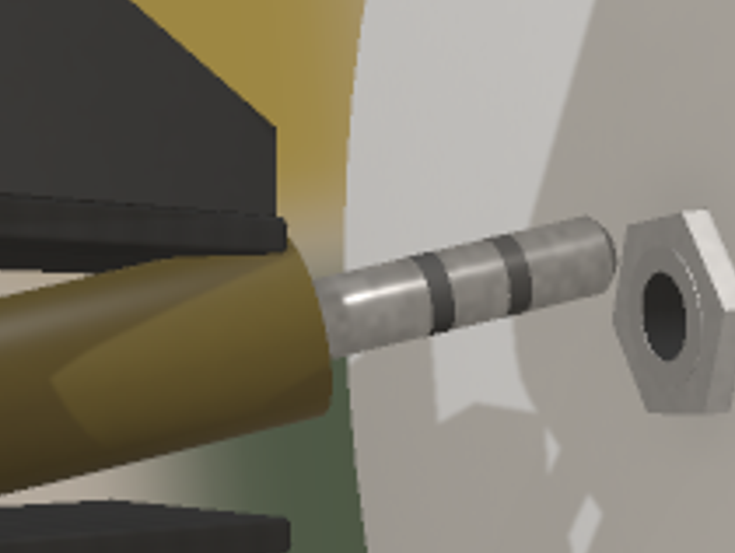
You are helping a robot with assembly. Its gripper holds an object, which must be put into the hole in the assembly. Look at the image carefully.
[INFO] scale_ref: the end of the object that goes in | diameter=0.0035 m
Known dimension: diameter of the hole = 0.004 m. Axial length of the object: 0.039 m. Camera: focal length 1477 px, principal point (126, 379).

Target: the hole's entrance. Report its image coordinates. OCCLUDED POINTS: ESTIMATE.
(664, 316)
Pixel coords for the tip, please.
(602, 252)
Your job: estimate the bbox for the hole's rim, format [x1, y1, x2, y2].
[641, 271, 687, 361]
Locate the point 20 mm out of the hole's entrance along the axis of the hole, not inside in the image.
(220, 366)
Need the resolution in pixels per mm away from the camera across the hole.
11.4
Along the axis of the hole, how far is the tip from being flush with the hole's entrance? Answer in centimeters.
0.26 cm
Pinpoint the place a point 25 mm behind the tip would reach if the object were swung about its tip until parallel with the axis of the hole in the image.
(33, 312)
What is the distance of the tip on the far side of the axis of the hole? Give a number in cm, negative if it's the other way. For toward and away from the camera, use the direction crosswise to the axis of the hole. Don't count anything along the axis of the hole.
-0.01
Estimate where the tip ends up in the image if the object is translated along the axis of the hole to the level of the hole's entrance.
(657, 246)
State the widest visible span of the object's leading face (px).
56 px
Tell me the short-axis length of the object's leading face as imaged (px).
26 px
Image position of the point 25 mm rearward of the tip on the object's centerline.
(46, 385)
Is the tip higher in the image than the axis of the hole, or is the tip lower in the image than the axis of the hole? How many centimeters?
Higher, 0.31 cm
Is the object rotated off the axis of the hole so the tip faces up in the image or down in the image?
Up
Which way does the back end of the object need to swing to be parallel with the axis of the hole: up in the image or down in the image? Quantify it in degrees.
Up, 7 deg
